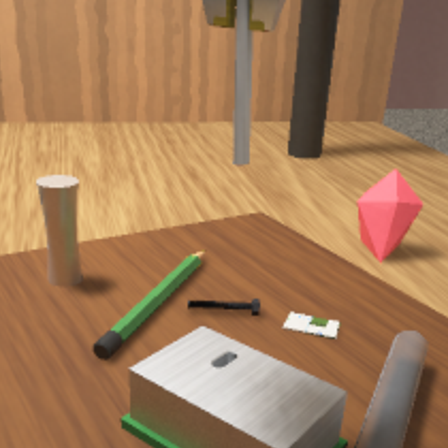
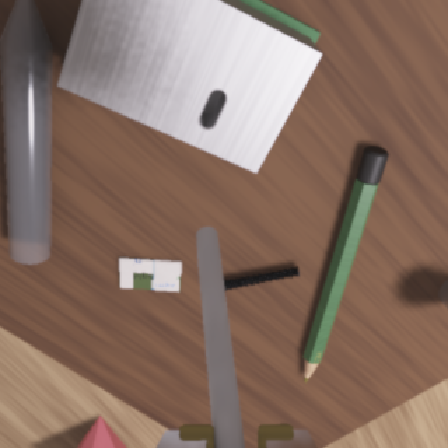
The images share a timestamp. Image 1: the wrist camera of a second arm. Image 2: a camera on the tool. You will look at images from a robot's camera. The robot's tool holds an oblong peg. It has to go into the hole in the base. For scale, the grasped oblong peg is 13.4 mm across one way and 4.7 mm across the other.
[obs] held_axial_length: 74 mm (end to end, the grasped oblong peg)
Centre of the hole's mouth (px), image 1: [224, 359]
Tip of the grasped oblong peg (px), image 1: [241, 164]
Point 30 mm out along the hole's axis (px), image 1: [228, 298]
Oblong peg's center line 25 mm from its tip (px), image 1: [243, 94]
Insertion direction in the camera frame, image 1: [-0.05, 0.88, 0.47]
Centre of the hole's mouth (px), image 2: [212, 109]
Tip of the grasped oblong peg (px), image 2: [207, 247]
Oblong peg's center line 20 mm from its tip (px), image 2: [214, 317]
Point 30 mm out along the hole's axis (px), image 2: [212, 141]
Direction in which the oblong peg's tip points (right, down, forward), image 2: [-0.10, -0.73, 0.68]
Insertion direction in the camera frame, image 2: [-0.02, -0.57, 0.82]
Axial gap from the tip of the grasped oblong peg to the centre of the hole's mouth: 86.3 mm
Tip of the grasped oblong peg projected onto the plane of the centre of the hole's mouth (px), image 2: [208, 118]
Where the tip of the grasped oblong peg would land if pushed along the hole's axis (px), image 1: [229, 355]
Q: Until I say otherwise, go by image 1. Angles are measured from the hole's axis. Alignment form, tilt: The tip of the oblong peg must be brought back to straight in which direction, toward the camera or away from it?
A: The tip must be brought back 12.7° away from the camera.
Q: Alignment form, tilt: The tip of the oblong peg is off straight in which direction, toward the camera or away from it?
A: The tip is off straight by 12.7° toward the camera.
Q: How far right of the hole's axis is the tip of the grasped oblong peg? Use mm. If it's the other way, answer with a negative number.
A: 1.9
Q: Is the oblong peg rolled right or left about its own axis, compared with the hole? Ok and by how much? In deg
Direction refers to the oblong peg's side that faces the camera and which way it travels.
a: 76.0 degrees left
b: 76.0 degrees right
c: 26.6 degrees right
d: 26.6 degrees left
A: c
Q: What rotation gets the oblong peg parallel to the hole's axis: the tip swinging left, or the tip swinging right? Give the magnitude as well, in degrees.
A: 2.1 degrees left
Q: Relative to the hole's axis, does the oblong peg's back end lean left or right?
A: Left
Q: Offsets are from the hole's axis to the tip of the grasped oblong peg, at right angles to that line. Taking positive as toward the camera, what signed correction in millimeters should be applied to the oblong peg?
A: +2.7 mm
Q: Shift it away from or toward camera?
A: Toward
